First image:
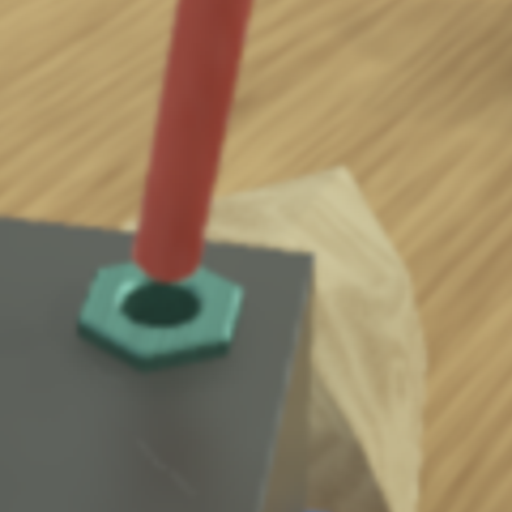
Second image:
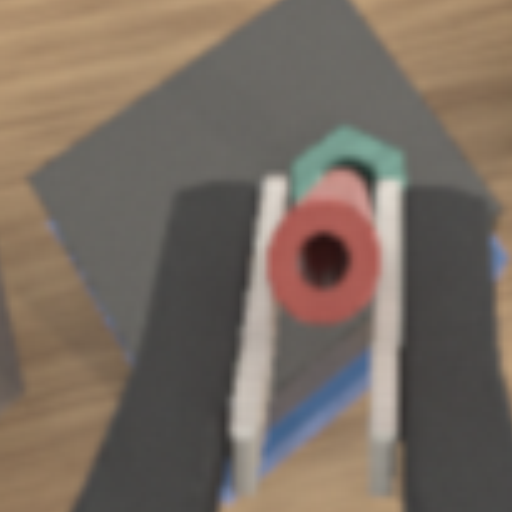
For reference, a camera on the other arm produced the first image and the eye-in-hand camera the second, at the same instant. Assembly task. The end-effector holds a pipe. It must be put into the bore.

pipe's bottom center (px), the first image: [166, 257]
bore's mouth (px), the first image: [160, 301]
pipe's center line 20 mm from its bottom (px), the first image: [194, 106]
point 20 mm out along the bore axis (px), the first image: [159, 139]
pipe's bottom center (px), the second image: [340, 198]
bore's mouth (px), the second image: [349, 190]
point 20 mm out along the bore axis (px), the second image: [348, 161]
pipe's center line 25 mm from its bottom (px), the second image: [338, 204]
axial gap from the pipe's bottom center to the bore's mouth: 7 mm
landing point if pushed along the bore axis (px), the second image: [340, 207]
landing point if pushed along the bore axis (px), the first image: [166, 315]
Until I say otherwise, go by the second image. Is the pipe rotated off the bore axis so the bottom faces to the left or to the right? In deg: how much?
1° left
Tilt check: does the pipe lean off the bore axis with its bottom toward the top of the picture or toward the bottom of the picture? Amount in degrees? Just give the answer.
12° up
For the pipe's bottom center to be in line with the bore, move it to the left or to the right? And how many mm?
1 mm right
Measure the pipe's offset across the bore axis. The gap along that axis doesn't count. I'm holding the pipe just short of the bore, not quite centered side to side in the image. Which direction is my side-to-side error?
Leftward.
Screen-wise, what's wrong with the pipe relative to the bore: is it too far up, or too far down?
It's too far down on the screen.
